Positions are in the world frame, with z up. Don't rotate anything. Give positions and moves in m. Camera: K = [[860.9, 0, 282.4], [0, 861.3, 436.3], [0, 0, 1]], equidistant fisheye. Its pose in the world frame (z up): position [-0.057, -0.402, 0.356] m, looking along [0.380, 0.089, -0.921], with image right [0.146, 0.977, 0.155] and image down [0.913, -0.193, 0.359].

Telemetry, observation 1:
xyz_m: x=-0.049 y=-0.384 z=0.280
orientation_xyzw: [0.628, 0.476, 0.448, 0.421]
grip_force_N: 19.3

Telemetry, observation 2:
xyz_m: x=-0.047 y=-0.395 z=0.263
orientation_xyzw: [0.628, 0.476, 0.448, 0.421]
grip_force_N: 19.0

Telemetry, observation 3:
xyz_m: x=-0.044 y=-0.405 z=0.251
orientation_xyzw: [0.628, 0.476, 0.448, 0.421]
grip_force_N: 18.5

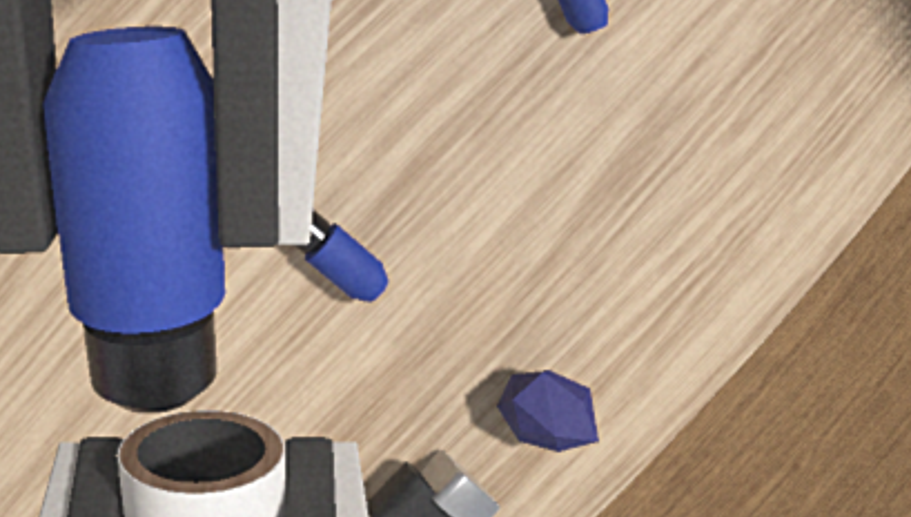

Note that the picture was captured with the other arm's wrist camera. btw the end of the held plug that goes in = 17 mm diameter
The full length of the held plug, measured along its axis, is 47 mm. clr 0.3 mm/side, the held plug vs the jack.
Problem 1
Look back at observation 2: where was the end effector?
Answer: x=-0.047 y=-0.395 z=0.263
